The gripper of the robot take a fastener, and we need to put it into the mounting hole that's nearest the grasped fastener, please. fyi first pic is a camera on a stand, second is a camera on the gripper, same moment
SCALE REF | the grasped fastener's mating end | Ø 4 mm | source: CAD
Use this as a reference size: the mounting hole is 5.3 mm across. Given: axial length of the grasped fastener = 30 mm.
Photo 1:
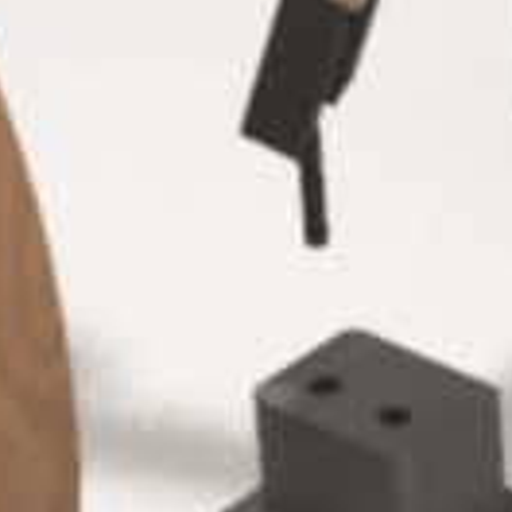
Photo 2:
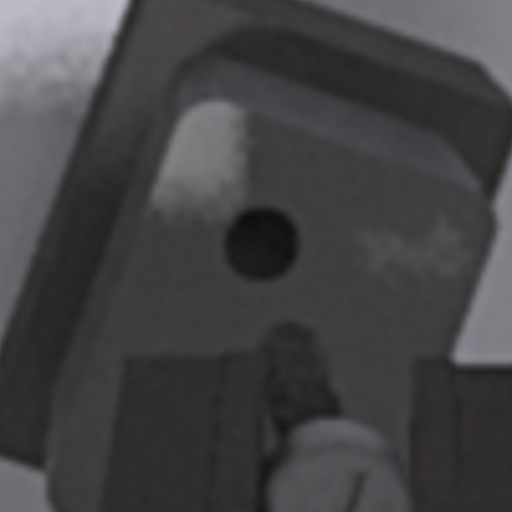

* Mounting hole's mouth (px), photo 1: (324, 386)
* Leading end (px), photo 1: (317, 243)
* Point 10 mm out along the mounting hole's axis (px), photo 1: (320, 329)
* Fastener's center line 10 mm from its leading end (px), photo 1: (312, 183)
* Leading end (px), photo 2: (289, 352)
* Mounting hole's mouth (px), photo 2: (262, 244)
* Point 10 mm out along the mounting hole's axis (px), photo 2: (271, 280)
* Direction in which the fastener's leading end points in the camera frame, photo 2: [-0.13, -0.01, 0.99]
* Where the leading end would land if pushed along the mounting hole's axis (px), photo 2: (263, 252)
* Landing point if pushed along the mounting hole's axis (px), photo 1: (328, 386)
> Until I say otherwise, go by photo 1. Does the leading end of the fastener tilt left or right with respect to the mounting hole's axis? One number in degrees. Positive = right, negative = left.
0
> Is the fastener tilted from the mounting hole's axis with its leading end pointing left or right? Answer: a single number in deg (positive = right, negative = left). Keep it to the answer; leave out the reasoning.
0
